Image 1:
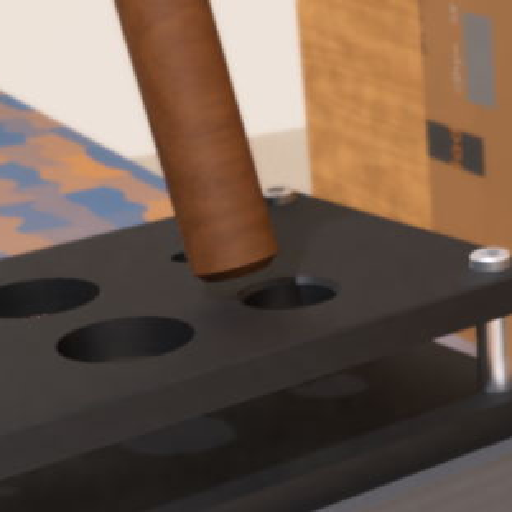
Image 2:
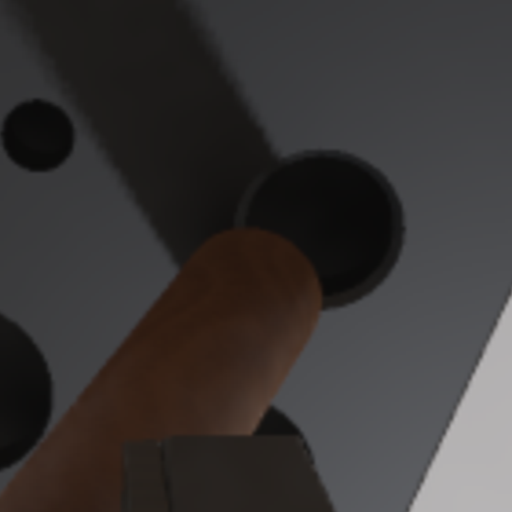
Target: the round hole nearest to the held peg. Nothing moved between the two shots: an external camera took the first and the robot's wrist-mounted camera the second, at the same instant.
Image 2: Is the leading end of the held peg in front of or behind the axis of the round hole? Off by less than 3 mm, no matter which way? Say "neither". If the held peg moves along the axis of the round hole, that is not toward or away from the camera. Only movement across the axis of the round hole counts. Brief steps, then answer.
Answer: Image 2: tip at [255, 290], round hole at [318, 231]
Image 1: tip at [237, 272], round hole at [288, 292]
Let g be the gap along the axis, d the offset away from image 2's camera, and s the offset to the right in image 2
s ≈ -5.0 mm
In image 2 it looks 4.6 mm out along the axis: 0.35 g + 0.94 d + 0.04 s = 4.6
In image 1 it looks 3.1 mm out along the axis: 0.95 g - 0.24 d - 0.19 s = 3.1
Solving: g = 3.2 mm, d = 3.9 mm
=> Behind
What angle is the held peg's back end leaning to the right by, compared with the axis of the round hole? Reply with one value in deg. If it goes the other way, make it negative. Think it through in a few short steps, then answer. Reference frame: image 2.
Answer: Tip at [255, 290]
30 mm back along its center line: [146, 445]
If it were straight, that would be at [244, 456]
The difference has a component of 98.5 px to the left
At about 14.55 px/mm, that's 98.5 / 14.55 = 6.8 mm
Its back end leans asin(6.8 / 30) = 13° that way, so its tip points to the right
=> -13
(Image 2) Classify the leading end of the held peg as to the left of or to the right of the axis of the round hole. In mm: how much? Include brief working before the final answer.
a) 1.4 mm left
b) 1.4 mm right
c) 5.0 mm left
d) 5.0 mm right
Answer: Tip at [255, 290], round hole at [318, 231]
Gap along the axis ≈ 3.2 mm
Pushed straight in, it lands at [256, 275]
Its miss has a component of 60.8 px to the left
Scale that way ≈ 12.26 px/mm
Offset = 60.8 / 12.26 = 5.0 mm
=> c
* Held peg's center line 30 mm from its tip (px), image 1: [173, 43]
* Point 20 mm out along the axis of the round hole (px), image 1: [274, 141]
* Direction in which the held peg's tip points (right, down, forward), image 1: [0.24, 0.94, 0.23]
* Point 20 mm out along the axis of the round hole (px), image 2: [319, 328]
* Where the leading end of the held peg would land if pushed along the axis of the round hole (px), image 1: [240, 296]
